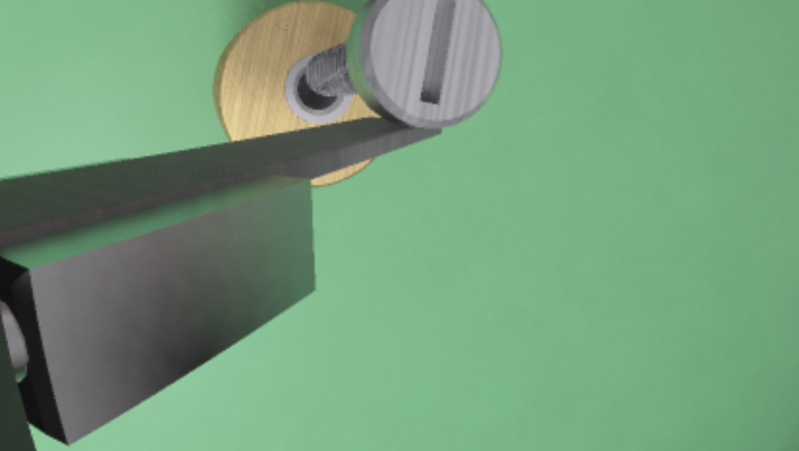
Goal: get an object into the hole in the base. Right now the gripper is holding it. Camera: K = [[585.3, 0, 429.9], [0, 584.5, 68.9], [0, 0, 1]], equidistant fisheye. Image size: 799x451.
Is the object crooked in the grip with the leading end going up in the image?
No
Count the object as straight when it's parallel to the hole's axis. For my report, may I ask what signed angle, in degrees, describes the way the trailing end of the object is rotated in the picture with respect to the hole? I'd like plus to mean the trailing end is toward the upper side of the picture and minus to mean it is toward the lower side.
+3°
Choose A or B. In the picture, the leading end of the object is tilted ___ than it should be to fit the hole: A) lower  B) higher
A
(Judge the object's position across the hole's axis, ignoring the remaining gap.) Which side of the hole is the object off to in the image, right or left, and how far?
Left, 2 mm
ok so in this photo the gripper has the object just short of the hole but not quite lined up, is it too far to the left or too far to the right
too far to the left
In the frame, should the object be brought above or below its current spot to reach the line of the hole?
Below
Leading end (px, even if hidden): (326, 73)
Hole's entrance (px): (319, 88)
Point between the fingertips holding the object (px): (404, 54)
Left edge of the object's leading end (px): (306, 73)
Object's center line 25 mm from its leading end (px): (344, 69)
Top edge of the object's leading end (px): (326, 53)
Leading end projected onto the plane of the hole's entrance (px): (314, 73)
